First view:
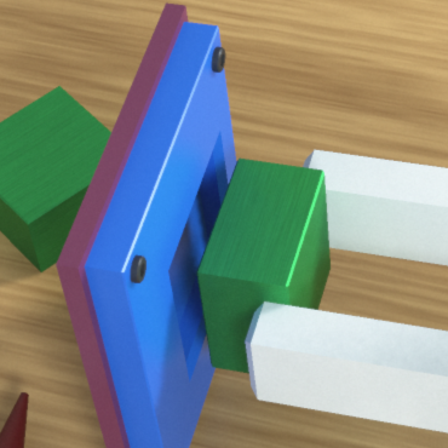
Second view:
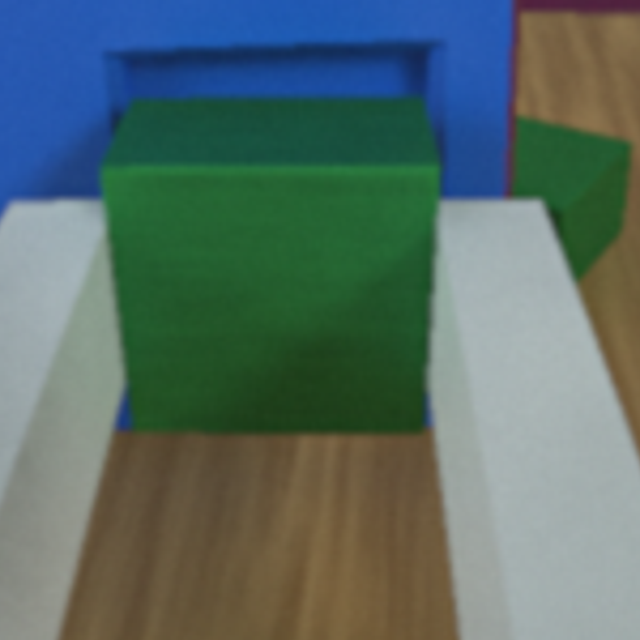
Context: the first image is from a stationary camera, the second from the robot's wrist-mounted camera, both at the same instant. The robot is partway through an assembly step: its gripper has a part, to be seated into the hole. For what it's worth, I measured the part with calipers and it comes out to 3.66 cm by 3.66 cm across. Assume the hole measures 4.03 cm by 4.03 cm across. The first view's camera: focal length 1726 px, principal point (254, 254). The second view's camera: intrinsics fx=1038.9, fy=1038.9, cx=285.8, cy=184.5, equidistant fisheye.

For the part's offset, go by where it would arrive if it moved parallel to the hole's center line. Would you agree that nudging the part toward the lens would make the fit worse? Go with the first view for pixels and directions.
No
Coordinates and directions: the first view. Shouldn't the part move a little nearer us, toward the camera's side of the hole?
Yes
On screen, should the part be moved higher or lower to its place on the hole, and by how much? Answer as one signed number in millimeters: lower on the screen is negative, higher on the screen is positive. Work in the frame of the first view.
+0.7 mm
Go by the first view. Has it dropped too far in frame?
Yes
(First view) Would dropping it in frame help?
No
